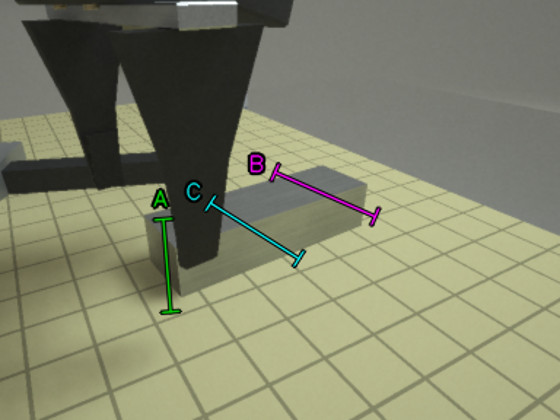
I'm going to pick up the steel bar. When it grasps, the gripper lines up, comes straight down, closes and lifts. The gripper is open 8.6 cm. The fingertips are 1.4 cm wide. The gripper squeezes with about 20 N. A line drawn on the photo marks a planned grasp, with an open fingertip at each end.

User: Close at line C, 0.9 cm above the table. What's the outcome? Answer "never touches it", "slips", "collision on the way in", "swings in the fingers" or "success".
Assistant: success
